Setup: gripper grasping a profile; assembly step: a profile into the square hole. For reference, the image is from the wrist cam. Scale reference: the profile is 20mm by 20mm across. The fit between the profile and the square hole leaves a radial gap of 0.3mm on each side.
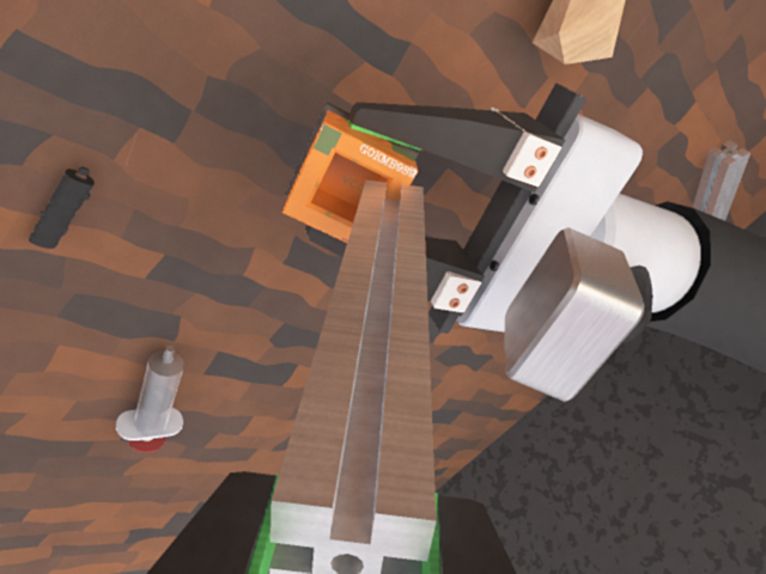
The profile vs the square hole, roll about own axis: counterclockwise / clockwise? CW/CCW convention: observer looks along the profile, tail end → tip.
Counterclockwise
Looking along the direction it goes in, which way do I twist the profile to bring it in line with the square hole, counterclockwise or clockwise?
Twist it 21° clockwise.
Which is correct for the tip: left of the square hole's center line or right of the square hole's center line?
Right
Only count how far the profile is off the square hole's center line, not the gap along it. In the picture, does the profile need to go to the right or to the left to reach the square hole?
It needs to go to the left.
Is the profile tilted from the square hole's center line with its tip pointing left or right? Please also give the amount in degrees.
Right, 4 degrees
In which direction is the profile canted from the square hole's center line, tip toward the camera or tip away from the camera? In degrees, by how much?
Away, 2 degrees
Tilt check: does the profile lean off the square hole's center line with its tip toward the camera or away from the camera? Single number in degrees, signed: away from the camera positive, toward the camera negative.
2
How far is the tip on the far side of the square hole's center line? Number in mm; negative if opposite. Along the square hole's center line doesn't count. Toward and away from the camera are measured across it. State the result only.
6.5
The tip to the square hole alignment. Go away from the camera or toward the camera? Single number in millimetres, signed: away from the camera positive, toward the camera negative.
-6.5
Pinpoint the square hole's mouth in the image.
(348, 192)
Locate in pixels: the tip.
(391, 211)
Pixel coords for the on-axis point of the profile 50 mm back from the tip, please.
(383, 270)
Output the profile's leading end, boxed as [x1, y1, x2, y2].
[360, 180, 423, 240]
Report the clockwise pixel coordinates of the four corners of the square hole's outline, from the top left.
(334, 153), (388, 180), (361, 228), (310, 204)
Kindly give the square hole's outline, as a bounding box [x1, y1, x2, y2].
[310, 153, 388, 228]
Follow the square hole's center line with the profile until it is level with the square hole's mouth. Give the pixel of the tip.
(391, 209)
